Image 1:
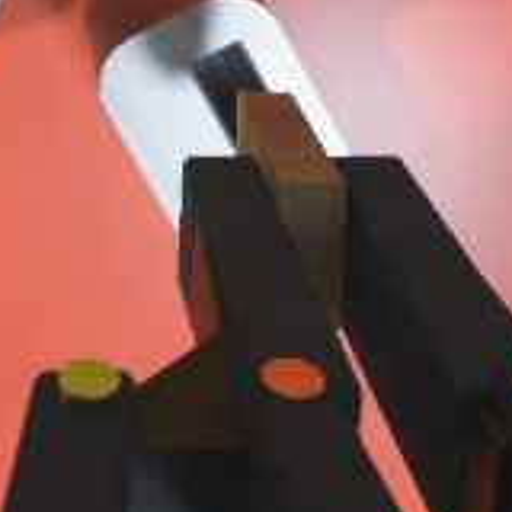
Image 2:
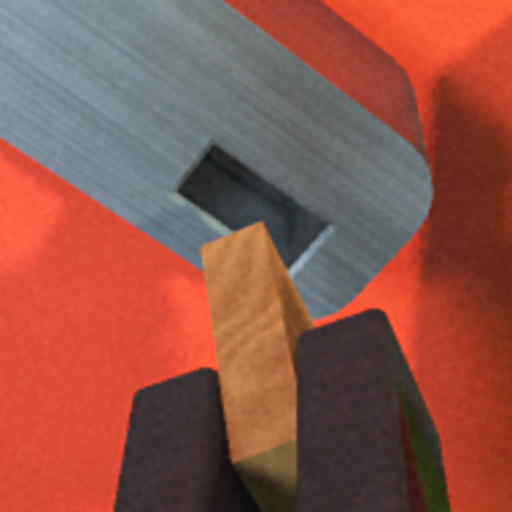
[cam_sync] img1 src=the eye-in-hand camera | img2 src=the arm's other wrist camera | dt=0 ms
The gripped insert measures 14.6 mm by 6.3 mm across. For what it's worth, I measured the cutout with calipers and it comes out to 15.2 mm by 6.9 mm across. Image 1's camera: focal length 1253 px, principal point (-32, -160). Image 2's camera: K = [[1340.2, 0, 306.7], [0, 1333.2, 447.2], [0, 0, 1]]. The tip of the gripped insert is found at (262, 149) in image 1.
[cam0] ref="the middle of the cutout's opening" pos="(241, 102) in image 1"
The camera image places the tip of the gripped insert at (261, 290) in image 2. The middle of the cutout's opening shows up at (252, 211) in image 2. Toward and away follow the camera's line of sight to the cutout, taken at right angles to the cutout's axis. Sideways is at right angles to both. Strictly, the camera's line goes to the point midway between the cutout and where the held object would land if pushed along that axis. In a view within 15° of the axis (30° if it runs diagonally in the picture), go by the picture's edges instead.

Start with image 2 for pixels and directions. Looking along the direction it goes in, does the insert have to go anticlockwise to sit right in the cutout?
Yes
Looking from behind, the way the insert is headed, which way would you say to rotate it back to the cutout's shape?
Counterclockwise.
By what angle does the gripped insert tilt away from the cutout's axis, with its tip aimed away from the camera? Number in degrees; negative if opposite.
-6
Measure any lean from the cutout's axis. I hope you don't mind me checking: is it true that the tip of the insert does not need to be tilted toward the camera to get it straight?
Yes
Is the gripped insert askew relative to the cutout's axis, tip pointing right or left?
left
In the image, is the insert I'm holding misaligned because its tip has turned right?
No
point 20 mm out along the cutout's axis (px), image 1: (277, 177)
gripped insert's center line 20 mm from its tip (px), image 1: (291, 214)
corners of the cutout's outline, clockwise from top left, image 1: (192, 68), (238, 43), (290, 135), (243, 159)
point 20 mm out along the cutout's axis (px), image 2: (247, 305)
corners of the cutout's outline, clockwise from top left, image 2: (213, 146), (328, 227), (289, 272), (175, 194)
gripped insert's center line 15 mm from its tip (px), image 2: (280, 387)
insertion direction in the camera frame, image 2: [-0.01, -0.59, 0.81]
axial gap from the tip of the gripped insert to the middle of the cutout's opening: 16 mm
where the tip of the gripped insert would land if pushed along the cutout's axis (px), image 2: (264, 218)
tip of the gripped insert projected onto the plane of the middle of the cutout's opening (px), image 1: (235, 93)
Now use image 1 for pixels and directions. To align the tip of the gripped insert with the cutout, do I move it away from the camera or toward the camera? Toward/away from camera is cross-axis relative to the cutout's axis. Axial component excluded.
away
